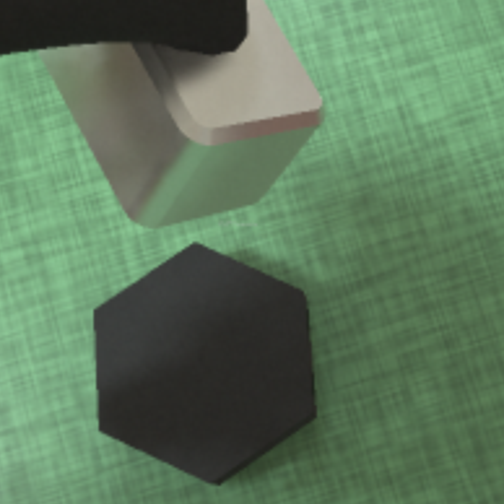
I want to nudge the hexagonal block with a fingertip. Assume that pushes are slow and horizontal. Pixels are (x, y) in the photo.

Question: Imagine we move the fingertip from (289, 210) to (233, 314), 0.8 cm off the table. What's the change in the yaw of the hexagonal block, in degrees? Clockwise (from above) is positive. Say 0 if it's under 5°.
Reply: 0
